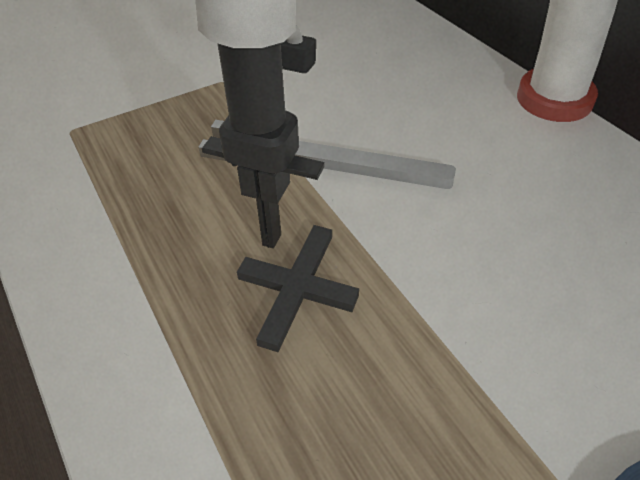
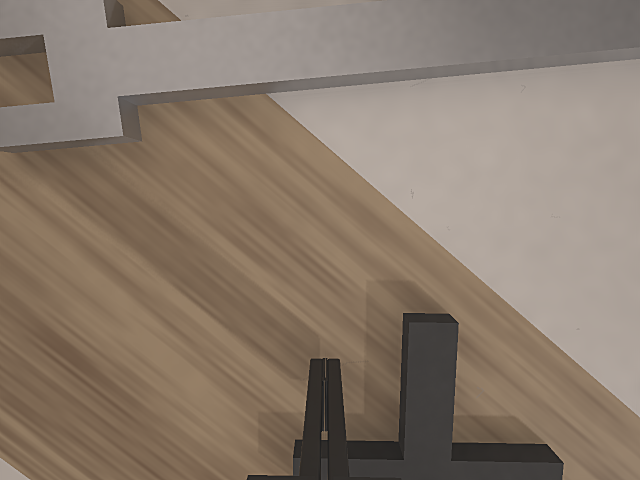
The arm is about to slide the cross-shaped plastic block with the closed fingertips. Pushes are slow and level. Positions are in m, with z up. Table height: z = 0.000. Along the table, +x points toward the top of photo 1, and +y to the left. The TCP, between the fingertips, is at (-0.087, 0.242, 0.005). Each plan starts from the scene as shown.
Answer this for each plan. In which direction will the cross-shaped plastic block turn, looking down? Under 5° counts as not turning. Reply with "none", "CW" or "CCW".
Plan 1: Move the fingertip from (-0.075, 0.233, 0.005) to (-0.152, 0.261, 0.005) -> CCW
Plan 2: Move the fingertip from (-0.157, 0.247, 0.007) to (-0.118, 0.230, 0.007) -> CW
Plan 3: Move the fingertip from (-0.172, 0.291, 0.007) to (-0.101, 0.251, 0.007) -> CW
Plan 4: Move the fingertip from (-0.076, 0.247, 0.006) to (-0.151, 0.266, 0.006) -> CCW
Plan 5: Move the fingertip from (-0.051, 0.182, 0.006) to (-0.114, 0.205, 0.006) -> none
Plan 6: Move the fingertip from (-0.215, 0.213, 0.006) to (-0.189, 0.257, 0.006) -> CW
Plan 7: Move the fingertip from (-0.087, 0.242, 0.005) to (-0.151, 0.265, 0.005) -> CCW
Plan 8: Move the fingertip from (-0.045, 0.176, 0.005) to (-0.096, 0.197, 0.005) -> none
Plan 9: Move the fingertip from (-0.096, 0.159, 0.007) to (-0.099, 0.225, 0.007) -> CCW
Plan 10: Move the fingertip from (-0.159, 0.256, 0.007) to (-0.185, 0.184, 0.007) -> CCW
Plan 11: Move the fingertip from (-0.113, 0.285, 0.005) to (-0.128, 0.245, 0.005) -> none
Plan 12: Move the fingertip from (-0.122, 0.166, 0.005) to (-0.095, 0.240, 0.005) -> CCW
